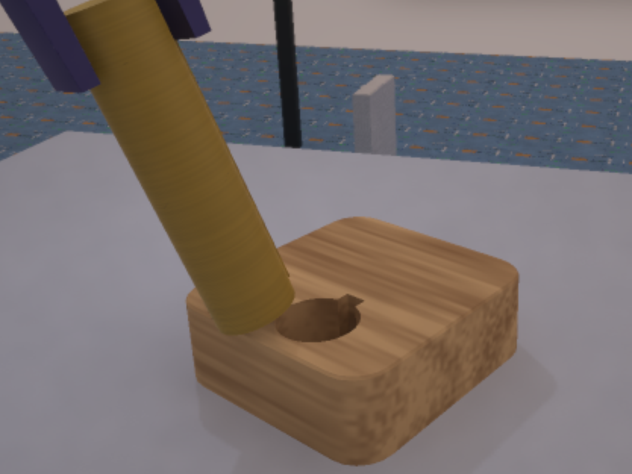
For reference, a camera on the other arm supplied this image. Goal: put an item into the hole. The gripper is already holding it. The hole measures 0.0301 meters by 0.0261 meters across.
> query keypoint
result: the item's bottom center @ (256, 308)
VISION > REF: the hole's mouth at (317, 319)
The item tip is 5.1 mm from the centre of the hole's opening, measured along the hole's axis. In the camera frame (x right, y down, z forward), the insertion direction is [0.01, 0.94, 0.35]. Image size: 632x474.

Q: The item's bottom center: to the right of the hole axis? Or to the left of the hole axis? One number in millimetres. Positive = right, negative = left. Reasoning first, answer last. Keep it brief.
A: Bottom at (256, 308), hole at (317, 319)
Gap along the axis ≈ 5.1 mm
Pushed straight in, it lands at (257, 323)
Its miss has a component of 60.3 px left
Scale that way ≈ 3.35 px/mm
Offset = 60.3 / 3.35 = 18.0 mm
Answer: -18.0
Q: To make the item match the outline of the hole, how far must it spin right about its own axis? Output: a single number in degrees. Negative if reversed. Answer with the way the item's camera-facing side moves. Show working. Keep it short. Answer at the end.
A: Across its bottom, its midline runs from (224, 312) to (290, 305)
Matched to the hole, that would run from (232, 304) to (282, 313)
So it's rolled about 19° right
Answer: -19
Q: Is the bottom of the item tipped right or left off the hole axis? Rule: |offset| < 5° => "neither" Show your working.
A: Bottom at (256, 308)
50 mm back along its center line: (183, 164)
If it were straight, that would be at (241, 152)
The difference has a component of 59.1 px left
At about 3.71 px/mm, that's 59.1 / 3.71 = 15.9 mm
Its top leans asin(15.9 / 50) = 19° that way, so its bottom points right
Answer: Right
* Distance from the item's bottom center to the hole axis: 18.0 mm
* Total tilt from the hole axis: 19°
